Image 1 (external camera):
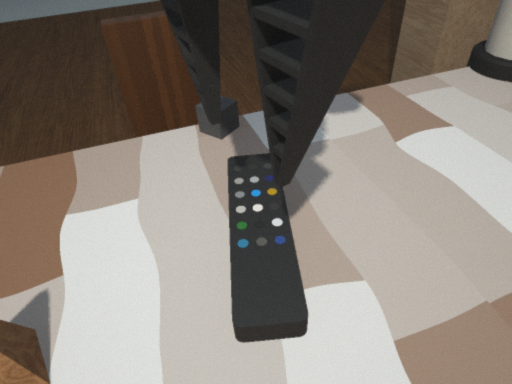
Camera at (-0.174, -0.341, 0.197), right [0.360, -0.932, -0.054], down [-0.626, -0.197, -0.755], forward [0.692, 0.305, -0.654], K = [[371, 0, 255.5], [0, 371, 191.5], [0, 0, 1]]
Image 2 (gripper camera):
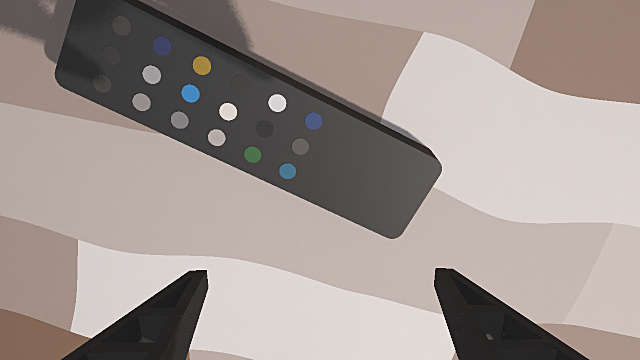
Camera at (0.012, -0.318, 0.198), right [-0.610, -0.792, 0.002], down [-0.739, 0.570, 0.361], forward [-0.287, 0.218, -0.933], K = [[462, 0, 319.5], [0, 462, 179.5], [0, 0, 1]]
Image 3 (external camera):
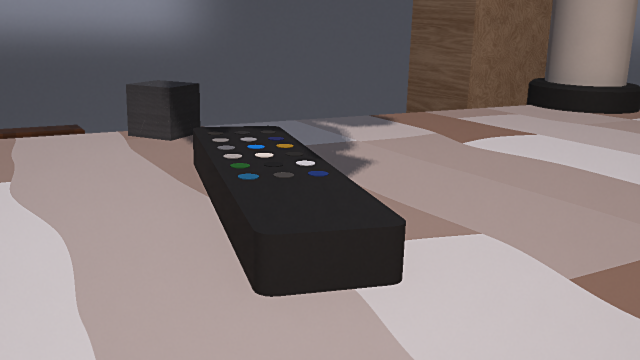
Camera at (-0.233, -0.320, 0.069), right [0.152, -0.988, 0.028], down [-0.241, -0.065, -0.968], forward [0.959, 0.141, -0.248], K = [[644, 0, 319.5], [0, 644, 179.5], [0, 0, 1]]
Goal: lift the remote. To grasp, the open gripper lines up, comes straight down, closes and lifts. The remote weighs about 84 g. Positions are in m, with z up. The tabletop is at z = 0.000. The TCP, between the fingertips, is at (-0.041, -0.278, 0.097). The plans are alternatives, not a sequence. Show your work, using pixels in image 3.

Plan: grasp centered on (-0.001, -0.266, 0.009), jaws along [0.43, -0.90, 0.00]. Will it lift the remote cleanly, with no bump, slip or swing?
Open fingertips: (188, 178) and (338, 172)
Their height above the table: 0.009 m
Way in: clear.
The fingers overlap it by 0.007 m from their tips.
Width at the pads: 0.040 m
Once gripped, the pads press on it head-on.
Weight: about 84 g
Center of mass: (270, 184), 0.009 m horizontally from the middle of where it's gripped
The pads can hold that.
Answer: Yes.

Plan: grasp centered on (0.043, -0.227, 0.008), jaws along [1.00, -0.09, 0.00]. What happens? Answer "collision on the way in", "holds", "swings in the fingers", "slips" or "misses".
Open fingertips: (177, 163) and (229, 139)
Their height above the table: 0.008 m
Way in: clear.
The fingers overlap it by 0.009 m from their tips.
They meet a corner or a slope.
That's too steep for friction to hold.
Answer: slips
